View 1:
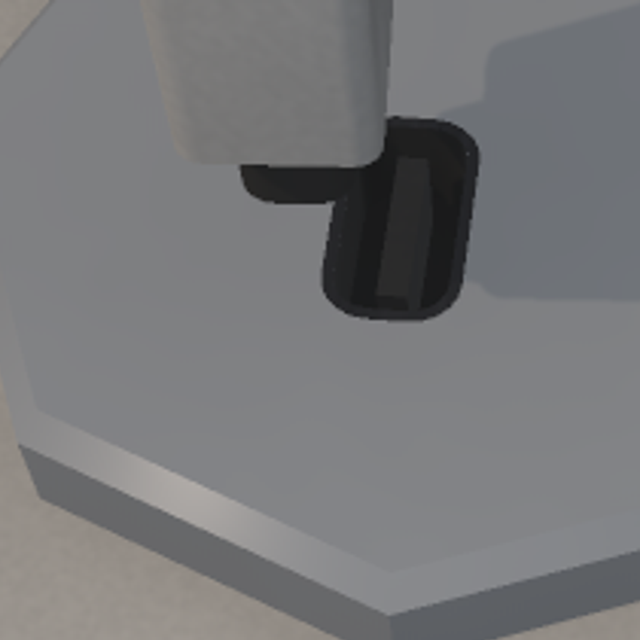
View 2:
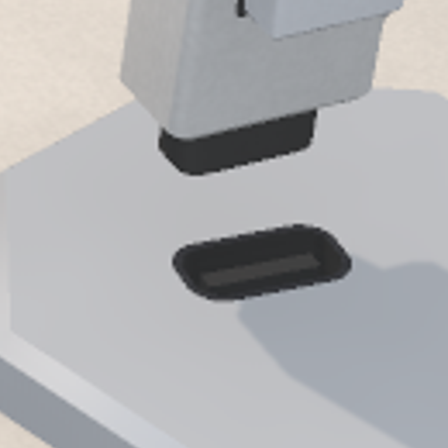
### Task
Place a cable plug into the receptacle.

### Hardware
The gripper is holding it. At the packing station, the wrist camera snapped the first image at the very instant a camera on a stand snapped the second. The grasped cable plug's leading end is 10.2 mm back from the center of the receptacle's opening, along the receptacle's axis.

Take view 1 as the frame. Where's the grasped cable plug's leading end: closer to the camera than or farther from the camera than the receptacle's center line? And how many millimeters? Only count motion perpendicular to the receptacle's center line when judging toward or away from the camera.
closer, 0.9 mm

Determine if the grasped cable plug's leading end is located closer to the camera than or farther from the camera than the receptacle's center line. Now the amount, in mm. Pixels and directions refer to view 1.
closer, 0.9 mm

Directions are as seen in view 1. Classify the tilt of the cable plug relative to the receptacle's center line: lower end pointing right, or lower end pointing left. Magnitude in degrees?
0°

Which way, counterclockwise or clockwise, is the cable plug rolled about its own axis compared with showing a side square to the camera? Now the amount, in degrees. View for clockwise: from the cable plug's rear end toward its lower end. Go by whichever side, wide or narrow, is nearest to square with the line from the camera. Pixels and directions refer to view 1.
clockwise, 10°

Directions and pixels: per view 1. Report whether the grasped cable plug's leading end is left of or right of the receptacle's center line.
left

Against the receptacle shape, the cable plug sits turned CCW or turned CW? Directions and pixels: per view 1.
CCW

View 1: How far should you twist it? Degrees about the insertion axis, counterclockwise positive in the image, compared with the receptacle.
-4

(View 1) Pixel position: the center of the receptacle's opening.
(401, 216)

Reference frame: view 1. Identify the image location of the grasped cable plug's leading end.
(304, 112)

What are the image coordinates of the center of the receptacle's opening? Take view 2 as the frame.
(261, 262)

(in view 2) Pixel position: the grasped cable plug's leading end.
(234, 145)

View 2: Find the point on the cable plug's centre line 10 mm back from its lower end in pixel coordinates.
(250, 51)

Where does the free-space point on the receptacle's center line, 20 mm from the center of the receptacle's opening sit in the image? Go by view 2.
(293, 78)

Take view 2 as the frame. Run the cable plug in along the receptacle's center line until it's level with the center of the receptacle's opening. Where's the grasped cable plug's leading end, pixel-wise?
(219, 237)

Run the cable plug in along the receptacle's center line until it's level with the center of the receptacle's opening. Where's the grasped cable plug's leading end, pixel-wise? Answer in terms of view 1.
(323, 235)
